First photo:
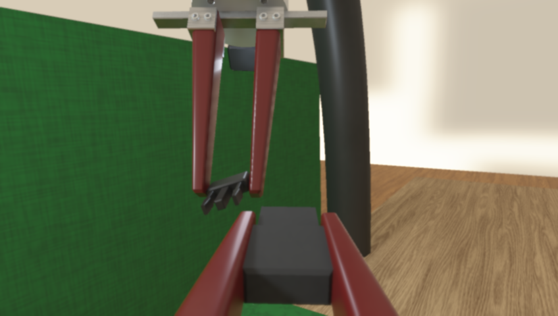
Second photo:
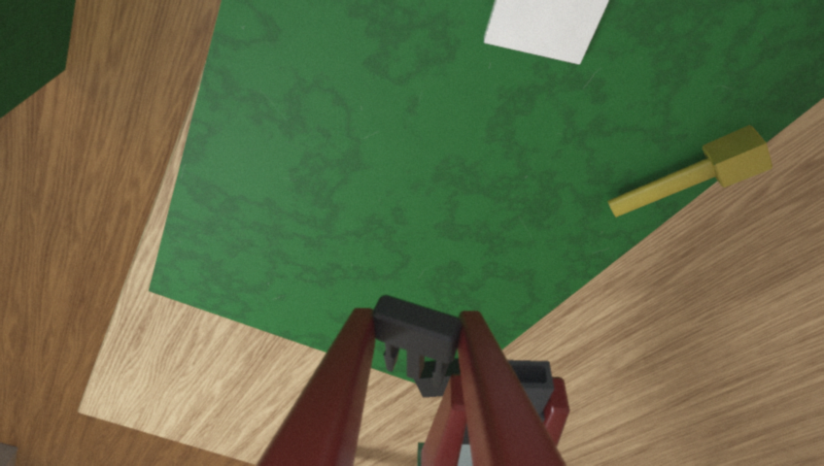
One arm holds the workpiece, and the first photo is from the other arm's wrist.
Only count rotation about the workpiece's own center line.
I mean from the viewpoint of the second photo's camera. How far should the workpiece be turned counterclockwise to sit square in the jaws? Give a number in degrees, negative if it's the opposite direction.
19
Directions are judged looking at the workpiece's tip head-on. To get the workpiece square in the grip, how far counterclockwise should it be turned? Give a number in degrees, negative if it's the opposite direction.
-19
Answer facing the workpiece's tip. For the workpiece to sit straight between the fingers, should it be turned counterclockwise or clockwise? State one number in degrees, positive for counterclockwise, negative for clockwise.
-19
